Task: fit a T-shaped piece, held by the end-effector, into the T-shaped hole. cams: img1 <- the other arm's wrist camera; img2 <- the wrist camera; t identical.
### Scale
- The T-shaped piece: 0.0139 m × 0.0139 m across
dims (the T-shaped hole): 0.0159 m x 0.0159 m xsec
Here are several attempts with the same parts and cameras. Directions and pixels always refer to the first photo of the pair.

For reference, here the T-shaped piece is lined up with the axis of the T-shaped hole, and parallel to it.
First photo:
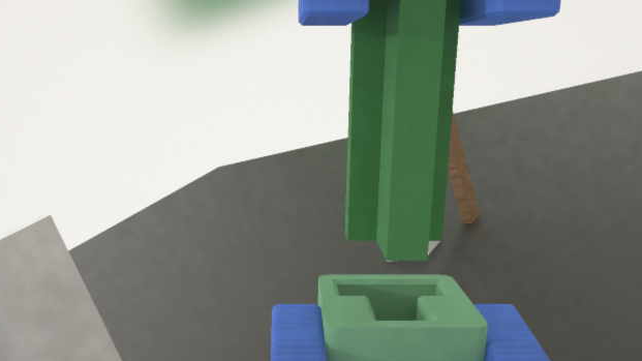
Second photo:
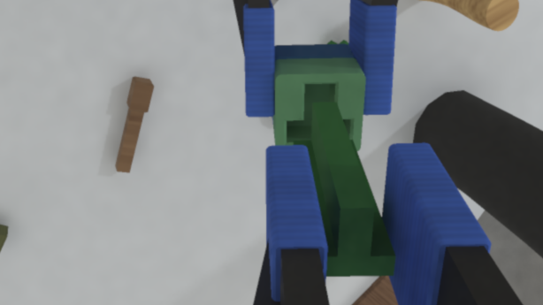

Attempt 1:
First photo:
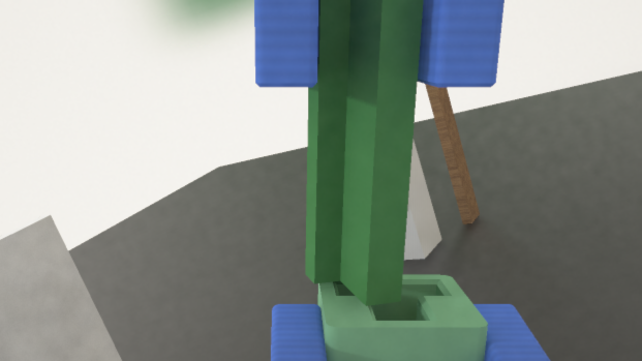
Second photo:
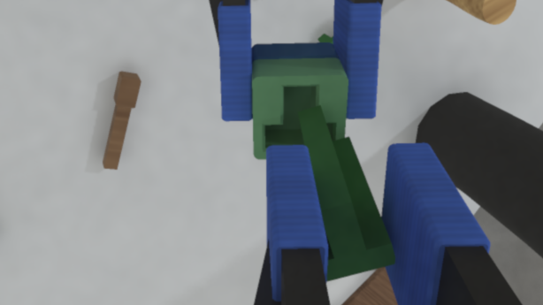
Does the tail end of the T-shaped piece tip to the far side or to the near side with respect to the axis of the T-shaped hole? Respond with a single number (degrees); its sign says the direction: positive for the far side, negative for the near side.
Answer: -3
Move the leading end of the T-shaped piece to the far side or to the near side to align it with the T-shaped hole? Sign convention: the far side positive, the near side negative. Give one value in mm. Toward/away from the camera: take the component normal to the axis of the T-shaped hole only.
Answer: -3.2
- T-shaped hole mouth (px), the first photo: (395, 298)
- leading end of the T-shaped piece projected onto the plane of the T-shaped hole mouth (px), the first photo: (363, 289)
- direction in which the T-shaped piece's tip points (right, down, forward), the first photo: [0.00, 0.93, 0.36]

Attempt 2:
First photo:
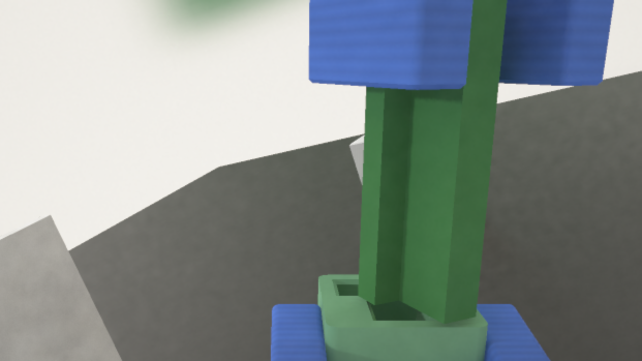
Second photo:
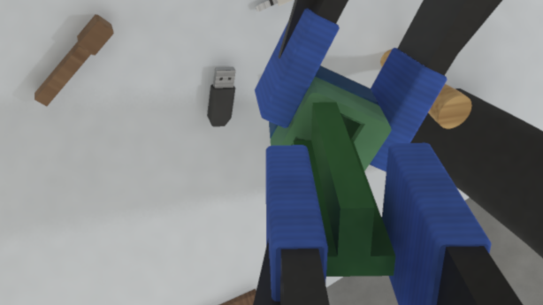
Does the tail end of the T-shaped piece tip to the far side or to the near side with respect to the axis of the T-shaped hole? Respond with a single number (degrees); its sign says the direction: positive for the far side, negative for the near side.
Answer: 0
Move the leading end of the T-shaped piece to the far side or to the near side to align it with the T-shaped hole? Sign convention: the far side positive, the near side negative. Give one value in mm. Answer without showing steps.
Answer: 2.5
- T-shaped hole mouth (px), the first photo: (395, 298)
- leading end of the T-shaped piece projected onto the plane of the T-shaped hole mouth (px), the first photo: (426, 306)
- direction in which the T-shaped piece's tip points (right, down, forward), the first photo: [0.00, 0.95, 0.31]

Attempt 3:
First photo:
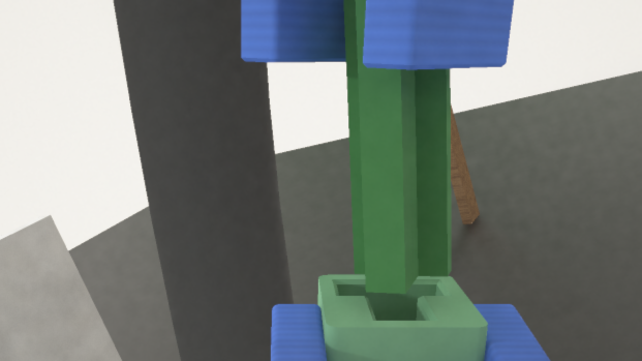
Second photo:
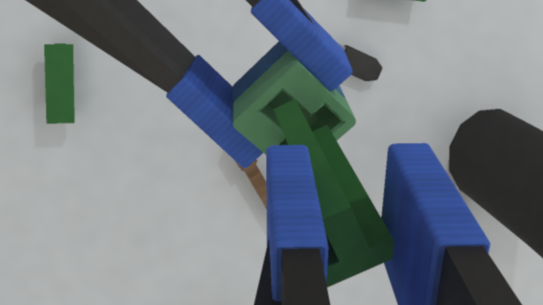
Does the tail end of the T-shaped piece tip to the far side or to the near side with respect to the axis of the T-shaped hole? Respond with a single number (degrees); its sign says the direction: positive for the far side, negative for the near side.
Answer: 4
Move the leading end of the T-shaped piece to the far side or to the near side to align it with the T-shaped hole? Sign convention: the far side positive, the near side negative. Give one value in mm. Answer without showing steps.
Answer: 0.2
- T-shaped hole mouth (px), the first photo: (395, 298)
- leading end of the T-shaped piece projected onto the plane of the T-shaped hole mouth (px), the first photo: (394, 298)
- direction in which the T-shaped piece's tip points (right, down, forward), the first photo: [0.06, 0.97, 0.22]

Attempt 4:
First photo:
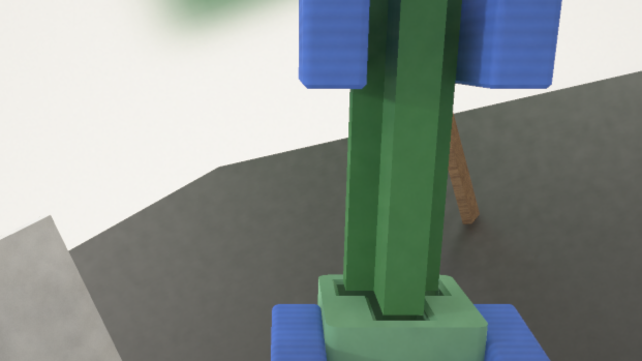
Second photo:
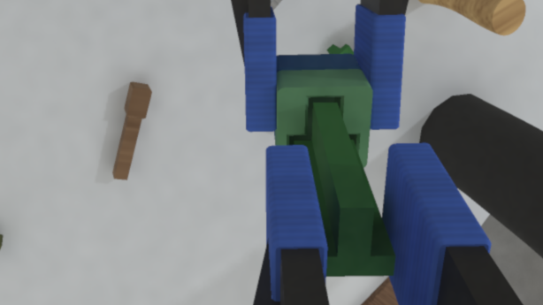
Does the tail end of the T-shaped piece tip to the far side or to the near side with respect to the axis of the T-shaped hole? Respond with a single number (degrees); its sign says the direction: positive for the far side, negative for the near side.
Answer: 0
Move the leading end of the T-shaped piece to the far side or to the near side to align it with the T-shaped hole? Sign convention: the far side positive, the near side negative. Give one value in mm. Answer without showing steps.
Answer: 0.0
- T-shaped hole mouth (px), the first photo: (395, 298)
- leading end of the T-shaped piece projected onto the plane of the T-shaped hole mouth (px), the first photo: (394, 298)
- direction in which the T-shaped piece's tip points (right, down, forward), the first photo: [0.00, 0.95, 0.31]
